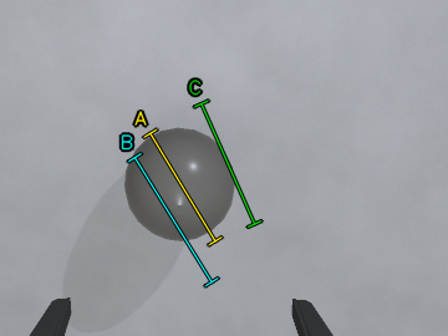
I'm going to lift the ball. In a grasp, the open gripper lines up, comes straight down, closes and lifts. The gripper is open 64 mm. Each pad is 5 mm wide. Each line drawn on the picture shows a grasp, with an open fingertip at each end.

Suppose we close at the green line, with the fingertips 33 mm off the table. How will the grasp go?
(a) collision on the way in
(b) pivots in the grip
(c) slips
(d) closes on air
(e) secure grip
c
